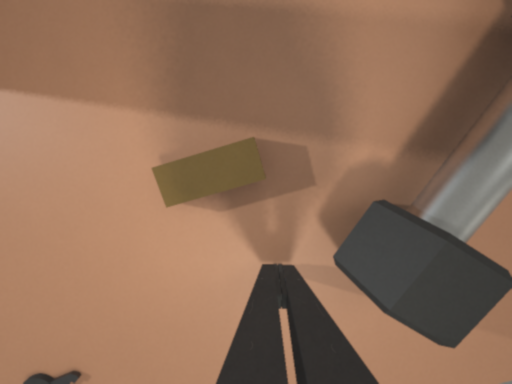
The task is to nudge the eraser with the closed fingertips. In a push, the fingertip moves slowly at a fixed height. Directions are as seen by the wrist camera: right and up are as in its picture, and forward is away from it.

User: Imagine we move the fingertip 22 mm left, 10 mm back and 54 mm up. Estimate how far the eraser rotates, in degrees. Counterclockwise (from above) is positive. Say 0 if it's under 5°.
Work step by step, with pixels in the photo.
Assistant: The push goes from [277, 268] to [236, 169].
In the photo, it goes mostly up.
The center of mass is at [211, 172].
The push's line passes right of the center of mass.
Pushing up, right of the center of mass, turns it counterclockwise.
Answer: 23
